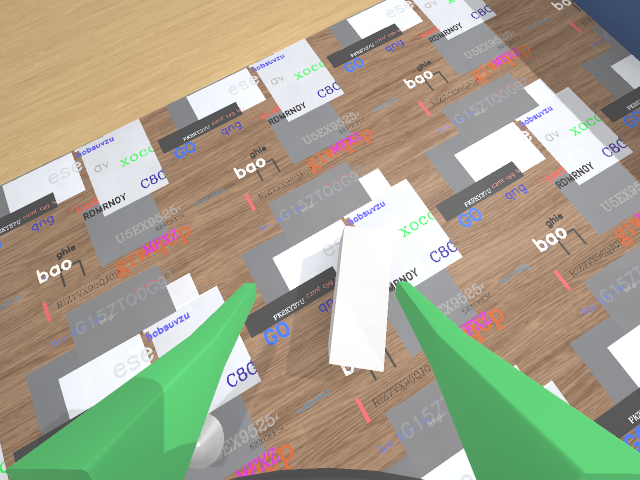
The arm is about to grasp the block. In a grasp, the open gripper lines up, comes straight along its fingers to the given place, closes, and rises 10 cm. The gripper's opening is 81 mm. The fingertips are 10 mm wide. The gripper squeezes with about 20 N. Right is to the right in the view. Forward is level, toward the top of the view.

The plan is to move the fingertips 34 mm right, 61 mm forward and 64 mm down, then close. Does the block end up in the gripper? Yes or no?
No
